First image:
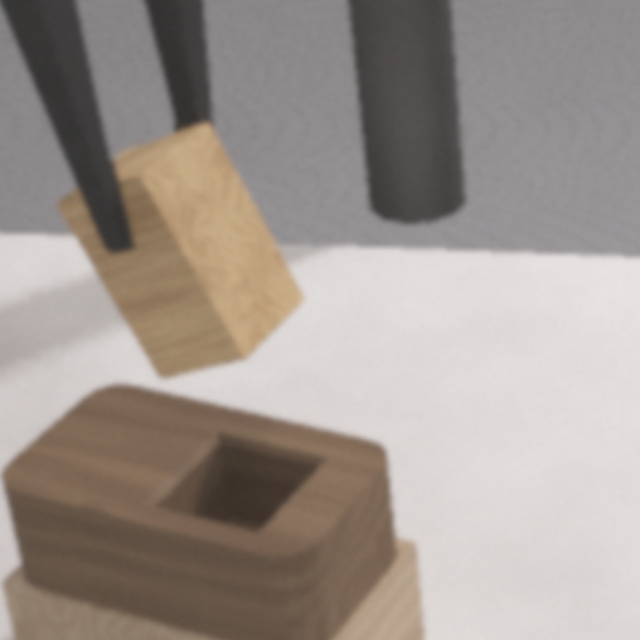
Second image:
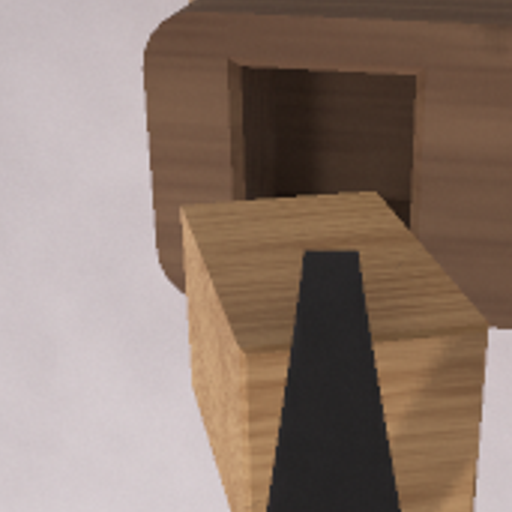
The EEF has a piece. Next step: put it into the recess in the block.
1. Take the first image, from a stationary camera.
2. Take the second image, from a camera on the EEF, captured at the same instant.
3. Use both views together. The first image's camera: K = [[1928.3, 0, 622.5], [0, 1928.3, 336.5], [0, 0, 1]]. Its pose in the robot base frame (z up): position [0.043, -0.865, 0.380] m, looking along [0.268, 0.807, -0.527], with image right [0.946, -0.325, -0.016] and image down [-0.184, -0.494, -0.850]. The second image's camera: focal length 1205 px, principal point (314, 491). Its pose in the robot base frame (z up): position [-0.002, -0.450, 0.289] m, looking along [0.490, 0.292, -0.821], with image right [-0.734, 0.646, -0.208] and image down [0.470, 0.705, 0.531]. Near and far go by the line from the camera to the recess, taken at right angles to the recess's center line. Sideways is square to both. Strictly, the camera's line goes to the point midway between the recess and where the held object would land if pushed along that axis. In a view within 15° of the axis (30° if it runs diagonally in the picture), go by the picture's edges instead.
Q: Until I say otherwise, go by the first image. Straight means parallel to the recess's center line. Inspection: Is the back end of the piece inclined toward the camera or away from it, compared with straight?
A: The back end is inclined 14° away from the camera.
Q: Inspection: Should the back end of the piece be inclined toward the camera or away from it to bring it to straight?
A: The back end should be inclined 14° toward the camera.
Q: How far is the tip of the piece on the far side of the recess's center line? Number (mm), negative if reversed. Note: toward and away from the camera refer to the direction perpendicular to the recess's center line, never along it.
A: 7
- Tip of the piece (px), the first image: (234, 341)
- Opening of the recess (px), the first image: (237, 480)
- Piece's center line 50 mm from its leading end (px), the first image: (140, 177)
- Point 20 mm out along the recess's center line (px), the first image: (228, 419)
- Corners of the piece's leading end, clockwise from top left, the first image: (164, 379), (224, 323), (303, 302), (245, 360)
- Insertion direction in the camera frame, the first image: [0.02, 0.85, 0.53]
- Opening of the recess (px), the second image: (325, 162)
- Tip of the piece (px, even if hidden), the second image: (280, 289)
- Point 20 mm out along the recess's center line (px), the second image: (301, 197)
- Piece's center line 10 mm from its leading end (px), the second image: (292, 313)
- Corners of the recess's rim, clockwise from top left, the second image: (238, 68), (414, 77), (407, 251), (244, 238)
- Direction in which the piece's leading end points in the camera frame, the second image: [-0.22, -0.51, 0.83]
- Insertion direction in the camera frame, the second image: [0.21, -0.53, 0.82]
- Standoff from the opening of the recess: 40 mm
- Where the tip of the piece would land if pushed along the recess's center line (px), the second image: (328, 207)
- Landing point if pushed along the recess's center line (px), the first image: (252, 462)
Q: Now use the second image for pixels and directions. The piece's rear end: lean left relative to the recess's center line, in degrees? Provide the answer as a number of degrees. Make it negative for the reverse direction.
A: -20
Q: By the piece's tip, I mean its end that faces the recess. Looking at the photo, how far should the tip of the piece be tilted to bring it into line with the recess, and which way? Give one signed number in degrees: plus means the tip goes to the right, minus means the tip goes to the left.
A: 20°
